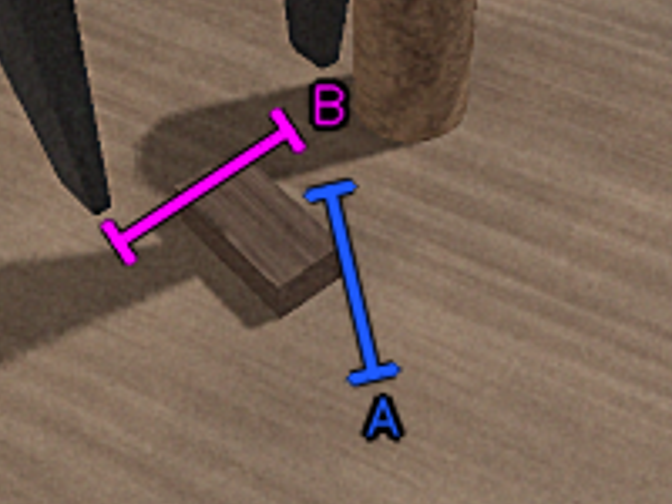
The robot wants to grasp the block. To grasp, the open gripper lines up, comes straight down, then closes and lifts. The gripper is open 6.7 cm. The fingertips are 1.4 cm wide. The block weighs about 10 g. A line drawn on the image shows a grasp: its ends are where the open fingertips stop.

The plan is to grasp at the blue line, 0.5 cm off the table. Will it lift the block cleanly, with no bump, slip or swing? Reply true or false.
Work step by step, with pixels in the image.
Open fingertips: (330, 190) and (373, 374)
Way in: clear.
The fingers overlap it by 0.9 cm from their tips.
They only catch its edge, so the first finger pushes it aside.
Answer: false
